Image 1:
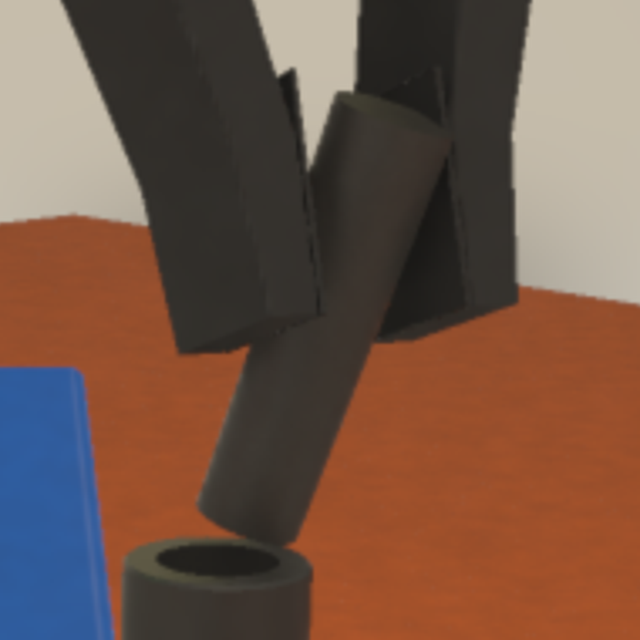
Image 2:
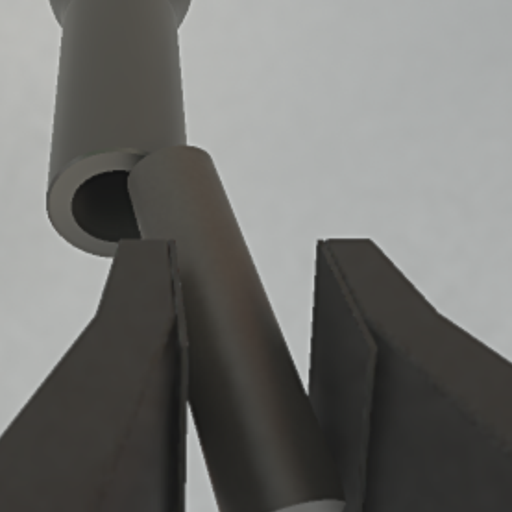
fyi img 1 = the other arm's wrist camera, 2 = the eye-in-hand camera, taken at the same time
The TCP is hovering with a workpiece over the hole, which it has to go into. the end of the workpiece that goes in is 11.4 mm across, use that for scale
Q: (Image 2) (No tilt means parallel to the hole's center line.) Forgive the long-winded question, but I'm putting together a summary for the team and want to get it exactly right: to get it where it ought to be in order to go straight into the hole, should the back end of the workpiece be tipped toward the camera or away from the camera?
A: Toward
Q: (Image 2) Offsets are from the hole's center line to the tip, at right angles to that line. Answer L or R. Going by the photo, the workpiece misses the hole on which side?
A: R
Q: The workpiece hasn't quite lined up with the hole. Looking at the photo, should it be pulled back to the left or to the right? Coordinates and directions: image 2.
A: It should be pulled back to the left.
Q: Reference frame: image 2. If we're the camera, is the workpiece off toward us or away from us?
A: toward us
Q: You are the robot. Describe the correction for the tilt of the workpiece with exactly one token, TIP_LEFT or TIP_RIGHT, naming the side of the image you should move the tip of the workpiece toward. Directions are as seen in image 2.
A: TIP_RIGHT
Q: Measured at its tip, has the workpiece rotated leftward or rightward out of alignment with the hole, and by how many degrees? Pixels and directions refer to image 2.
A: Leftward, 13°
